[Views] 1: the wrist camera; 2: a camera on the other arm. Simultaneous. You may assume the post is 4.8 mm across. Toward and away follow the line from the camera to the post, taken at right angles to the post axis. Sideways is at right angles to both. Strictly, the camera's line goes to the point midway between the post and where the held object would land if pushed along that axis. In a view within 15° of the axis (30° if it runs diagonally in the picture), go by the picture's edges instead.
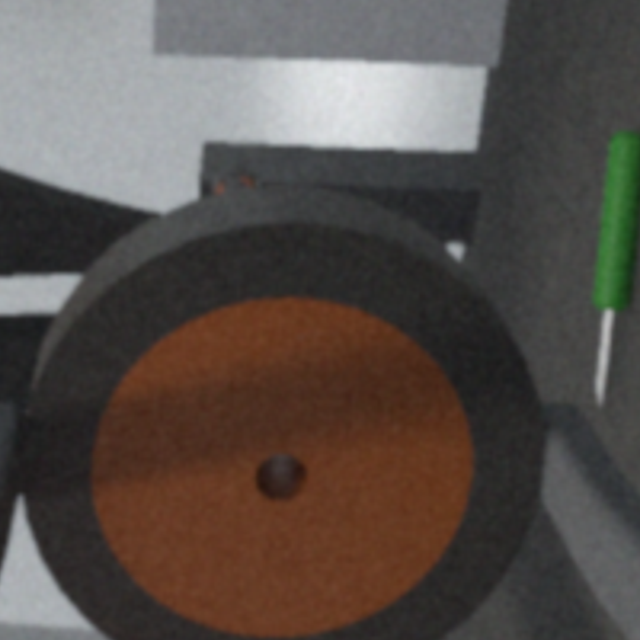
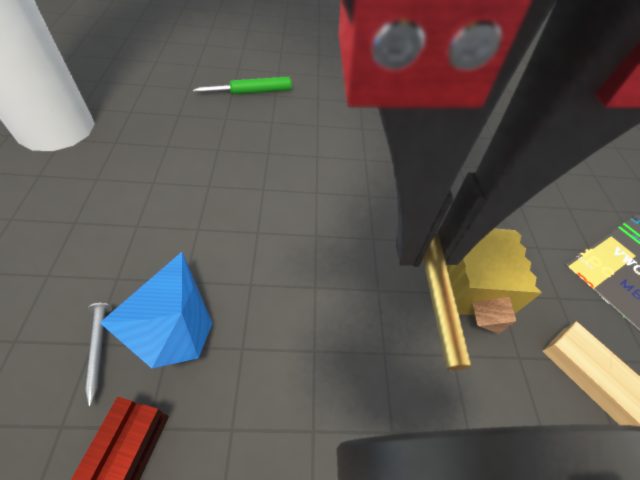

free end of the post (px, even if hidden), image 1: (264, 374)
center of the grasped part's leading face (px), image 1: (272, 420)
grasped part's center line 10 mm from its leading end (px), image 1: (278, 462)
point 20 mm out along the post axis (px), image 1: (276, 451)
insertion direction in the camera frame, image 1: [0.00, -0.44, 0.90]
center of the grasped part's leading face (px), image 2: (474, 438)
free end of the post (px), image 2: (458, 367)
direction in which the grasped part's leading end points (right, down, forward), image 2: [-0.03, -0.84, 0.54]
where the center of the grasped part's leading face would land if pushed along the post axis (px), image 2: (458, 367)
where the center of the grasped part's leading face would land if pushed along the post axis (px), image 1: (264, 374)
